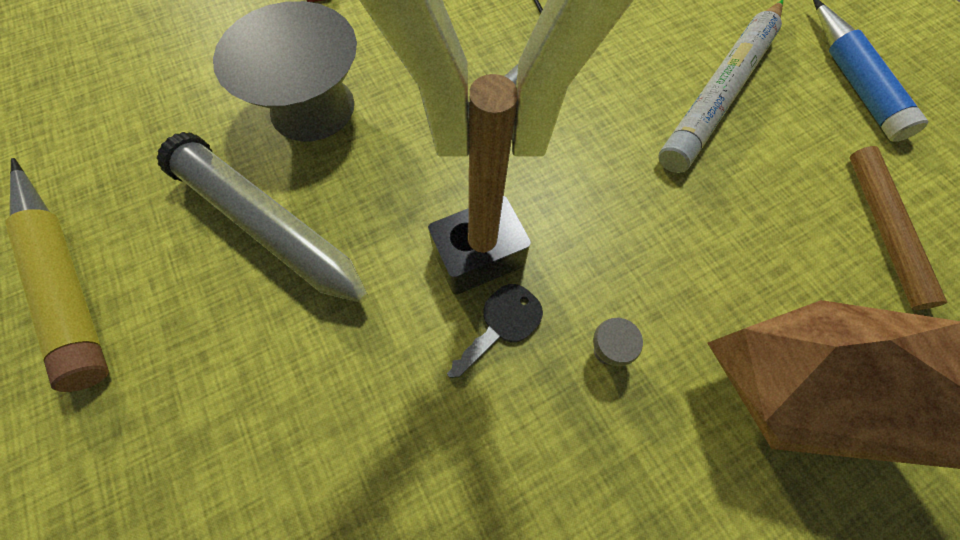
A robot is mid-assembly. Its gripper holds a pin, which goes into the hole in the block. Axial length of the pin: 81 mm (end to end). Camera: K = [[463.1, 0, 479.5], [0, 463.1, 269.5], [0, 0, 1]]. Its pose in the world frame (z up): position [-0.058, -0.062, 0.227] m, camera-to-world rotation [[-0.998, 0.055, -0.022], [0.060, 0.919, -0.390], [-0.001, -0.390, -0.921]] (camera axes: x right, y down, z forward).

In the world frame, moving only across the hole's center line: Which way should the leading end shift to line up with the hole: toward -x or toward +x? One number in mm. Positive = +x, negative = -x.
6.8

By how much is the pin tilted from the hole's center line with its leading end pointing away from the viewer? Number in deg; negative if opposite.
1

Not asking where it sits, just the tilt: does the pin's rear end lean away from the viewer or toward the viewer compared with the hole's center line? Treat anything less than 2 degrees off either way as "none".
none

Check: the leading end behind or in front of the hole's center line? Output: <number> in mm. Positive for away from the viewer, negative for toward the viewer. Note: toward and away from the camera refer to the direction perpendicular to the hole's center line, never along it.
-6.2

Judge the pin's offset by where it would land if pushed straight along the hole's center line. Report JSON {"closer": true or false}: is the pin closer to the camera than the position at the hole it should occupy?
{"closer": true}

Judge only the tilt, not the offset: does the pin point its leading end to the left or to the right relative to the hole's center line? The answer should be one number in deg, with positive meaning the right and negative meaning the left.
-2

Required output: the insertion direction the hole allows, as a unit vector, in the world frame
[0.00, 0.00, -1.00]

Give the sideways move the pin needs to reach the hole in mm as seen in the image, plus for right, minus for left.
-7.0 mm

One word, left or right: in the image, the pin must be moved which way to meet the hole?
left

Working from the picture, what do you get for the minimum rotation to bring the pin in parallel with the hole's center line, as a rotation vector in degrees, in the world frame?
[1, 2, 0]

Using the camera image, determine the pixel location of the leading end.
(482, 239)

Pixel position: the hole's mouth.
(465, 236)

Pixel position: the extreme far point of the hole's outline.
(465, 222)

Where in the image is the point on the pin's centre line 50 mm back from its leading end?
(488, 167)

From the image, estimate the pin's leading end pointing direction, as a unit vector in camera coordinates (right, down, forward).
[-0.03, 0.37, 0.93]

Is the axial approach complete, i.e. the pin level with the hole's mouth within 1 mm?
No

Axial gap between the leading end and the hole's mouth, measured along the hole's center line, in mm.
9.7 mm

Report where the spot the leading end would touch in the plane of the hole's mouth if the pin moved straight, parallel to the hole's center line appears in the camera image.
(482, 249)
